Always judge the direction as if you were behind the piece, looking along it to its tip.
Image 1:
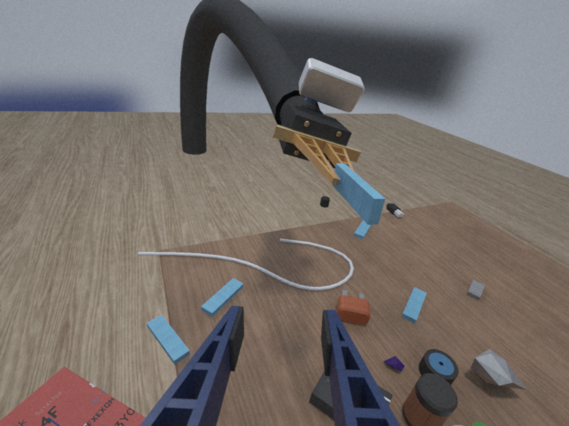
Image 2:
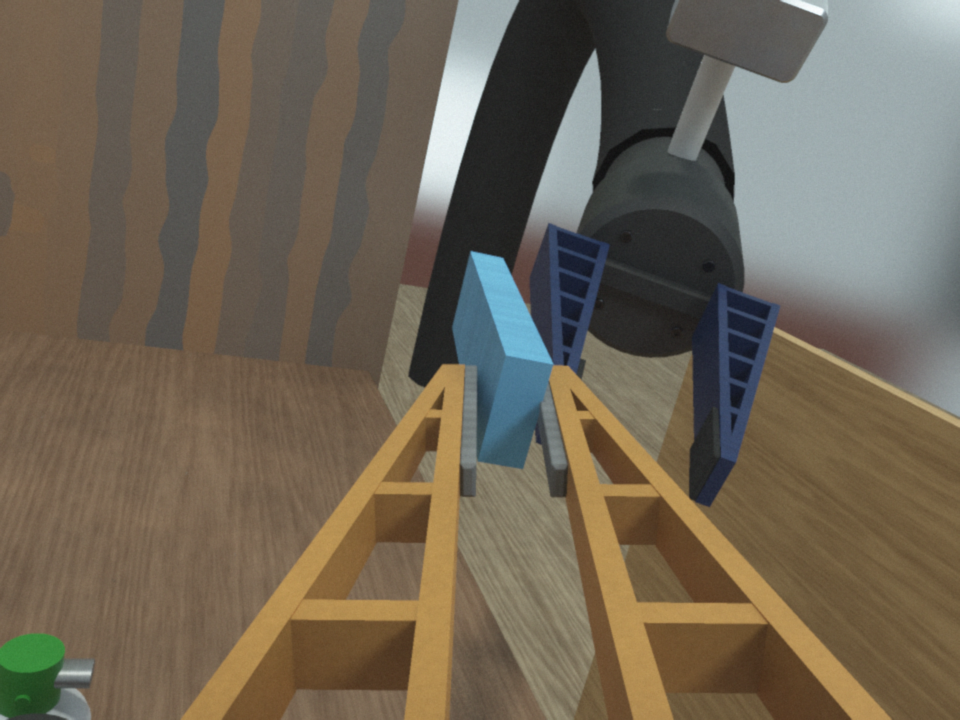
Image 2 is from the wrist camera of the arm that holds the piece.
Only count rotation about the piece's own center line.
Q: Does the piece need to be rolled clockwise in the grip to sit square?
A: no
